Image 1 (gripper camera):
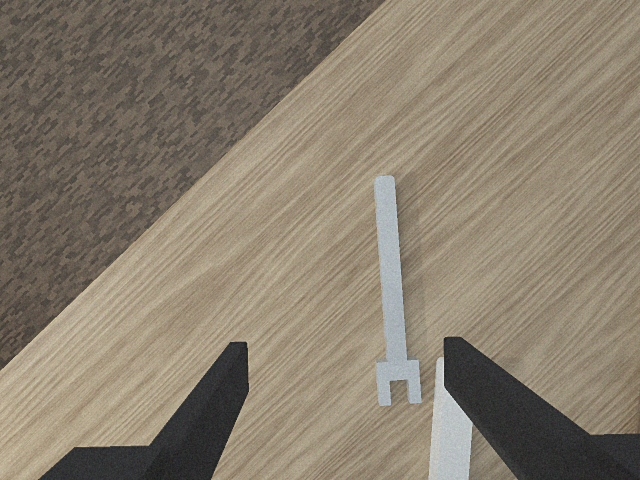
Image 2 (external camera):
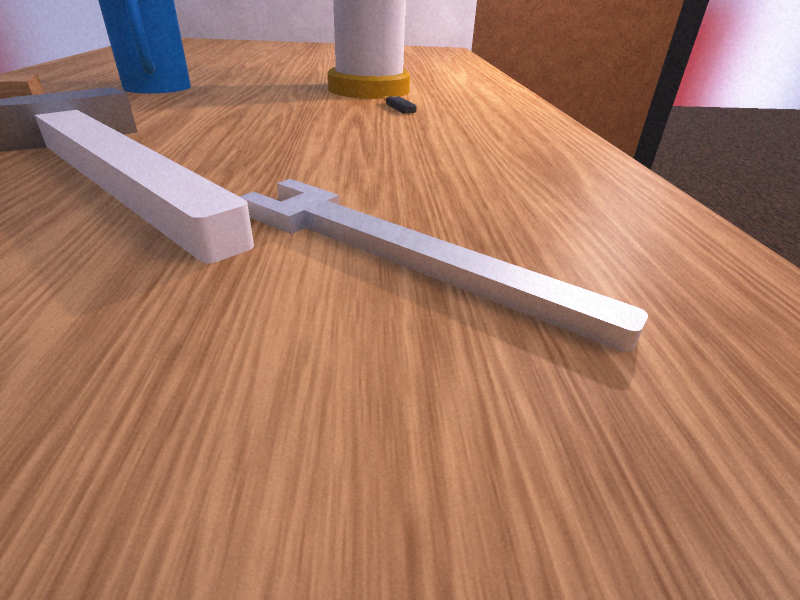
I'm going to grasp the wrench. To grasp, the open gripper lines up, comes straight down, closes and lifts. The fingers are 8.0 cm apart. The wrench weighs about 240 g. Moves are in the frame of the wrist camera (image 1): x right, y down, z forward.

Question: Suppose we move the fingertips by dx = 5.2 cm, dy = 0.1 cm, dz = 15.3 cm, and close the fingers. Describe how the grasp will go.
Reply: It's held firmly, and lifts cleanly.
